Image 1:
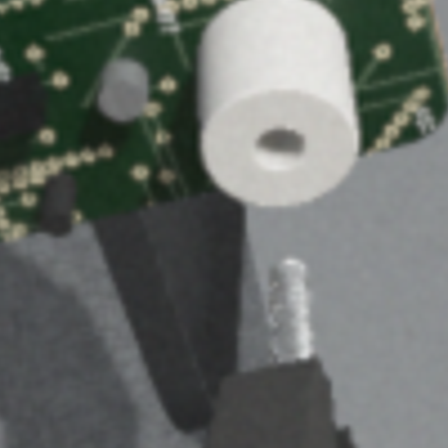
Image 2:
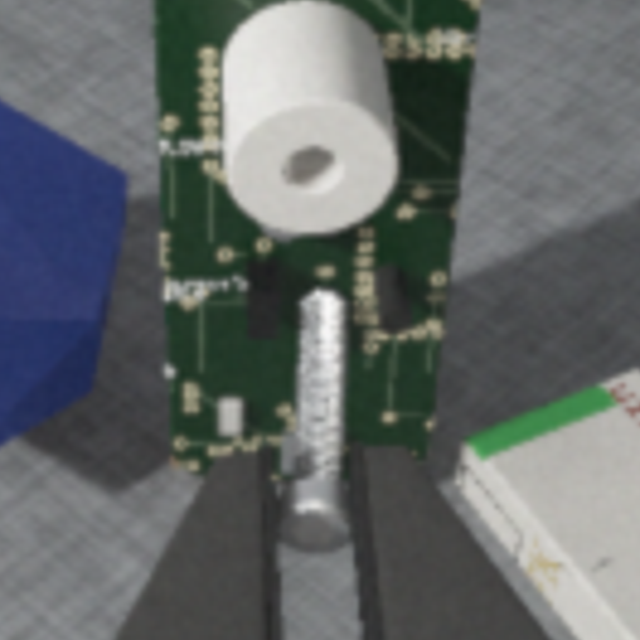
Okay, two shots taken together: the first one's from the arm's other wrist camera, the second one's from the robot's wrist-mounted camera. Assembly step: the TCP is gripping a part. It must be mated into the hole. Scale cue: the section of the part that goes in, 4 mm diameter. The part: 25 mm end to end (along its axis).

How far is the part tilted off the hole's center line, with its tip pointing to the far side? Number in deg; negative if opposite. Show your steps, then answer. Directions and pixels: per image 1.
Tip at (288, 274)
10 mm back along its center line: (292, 342)
If it were straight, that would be at (294, 350)
The difference has a component of 7.3 px to the near side
At about 7.53 px/mm, that's 7.3 / 7.53 = 1.0 mm
Its tail end leans asin(1.0 / 10) = 6° that way, so its tip points to the far side
Final answer: 6
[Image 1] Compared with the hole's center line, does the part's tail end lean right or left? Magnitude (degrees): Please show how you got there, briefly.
Tip at (288, 274)
10 mm back along its center line: (292, 342)
If it were straight, that would be at (294, 350)
The difference has a component of 1.7 px left
At about 10.97 px/mm, that's 1.7 / 10.97 = 0.2 mm
Its tail end leans asin(0.2 / 10) = 1° that way, so its tip points right
Final answer: left, 1 degree
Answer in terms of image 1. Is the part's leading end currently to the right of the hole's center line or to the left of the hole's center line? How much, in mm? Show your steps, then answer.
Tip at (288, 274), hole at (279, 149)
Gap along the axis ≈ 19.0 mm
Pushed straight in, it lands at (278, 149)
Its miss has a component of 1.0 px left
Scale that way ≈ 9.49 px/mm
Offset = 1.0 / 9.49 = 0.1 mm
Final answer: left, 0.1 mm
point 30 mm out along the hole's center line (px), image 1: (296, 358)
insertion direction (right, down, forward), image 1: [-0.01, -0.67, 0.74]
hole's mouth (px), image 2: (312, 170)
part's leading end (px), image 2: (325, 306)
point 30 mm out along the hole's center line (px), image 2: (334, 396)
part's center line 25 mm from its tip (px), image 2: (314, 527)
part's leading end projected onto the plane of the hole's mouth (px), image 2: (312, 171)
